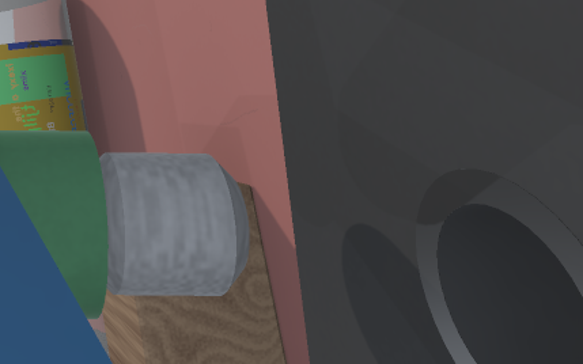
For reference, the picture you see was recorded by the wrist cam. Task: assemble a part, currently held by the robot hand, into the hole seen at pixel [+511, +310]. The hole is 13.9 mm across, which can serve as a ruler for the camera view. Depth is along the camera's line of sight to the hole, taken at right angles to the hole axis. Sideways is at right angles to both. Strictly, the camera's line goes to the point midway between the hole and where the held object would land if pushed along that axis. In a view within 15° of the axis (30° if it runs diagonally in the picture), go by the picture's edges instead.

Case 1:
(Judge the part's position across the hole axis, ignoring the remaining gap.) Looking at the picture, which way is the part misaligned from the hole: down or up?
Up
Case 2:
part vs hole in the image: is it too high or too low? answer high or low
high
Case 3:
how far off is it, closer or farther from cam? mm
farther, 23 mm
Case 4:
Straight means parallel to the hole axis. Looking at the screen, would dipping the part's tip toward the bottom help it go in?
No
